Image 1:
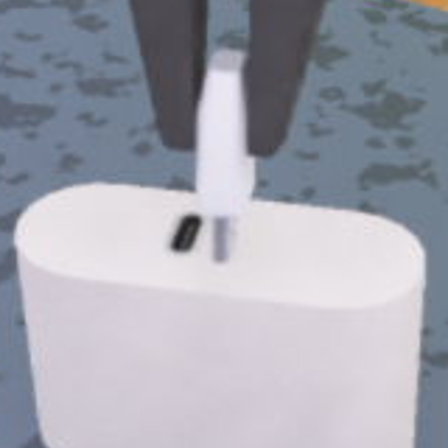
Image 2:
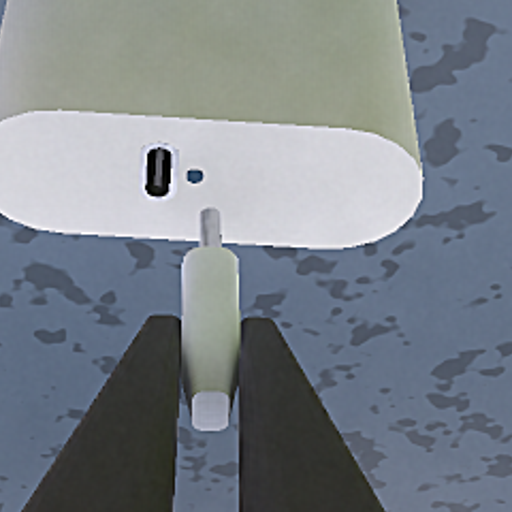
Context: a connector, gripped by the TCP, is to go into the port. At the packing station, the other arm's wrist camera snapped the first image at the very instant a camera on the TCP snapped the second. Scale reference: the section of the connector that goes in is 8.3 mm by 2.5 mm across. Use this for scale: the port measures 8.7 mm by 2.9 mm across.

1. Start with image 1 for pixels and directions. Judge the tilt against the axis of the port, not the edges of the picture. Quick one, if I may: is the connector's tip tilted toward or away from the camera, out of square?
Toward
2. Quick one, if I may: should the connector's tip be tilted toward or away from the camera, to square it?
Away
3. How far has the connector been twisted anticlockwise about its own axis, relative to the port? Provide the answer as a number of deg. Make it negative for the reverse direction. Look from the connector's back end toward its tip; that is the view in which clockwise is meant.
3
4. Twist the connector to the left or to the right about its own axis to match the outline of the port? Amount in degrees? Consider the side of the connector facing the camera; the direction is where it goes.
Left, 3°
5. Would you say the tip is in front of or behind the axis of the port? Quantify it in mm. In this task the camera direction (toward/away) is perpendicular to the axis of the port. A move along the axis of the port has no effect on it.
In front, 7.8 mm
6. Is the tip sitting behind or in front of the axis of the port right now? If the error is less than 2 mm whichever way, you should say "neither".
In front
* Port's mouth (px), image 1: [186, 233]
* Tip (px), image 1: [224, 248]
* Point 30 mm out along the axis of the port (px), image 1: [176, 17]
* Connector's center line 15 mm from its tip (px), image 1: [226, 137]
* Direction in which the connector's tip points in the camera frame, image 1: [-0.06, 0.77, 0.64]
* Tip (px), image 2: [209, 231]
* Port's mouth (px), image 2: [158, 172]
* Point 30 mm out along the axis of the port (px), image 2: [141, 408]
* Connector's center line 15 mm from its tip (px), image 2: [210, 334]
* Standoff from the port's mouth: 2.9 mm
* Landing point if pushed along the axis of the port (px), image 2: [210, 211]
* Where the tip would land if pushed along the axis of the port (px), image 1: [225, 267]
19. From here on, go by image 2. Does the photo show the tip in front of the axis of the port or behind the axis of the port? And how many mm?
Behind, 6.6 mm
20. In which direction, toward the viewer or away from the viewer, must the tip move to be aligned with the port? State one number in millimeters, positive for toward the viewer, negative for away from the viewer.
6.6
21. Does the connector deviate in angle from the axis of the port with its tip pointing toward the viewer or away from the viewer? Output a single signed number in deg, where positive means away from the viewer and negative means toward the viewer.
5
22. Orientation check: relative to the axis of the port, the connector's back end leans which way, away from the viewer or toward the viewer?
Toward
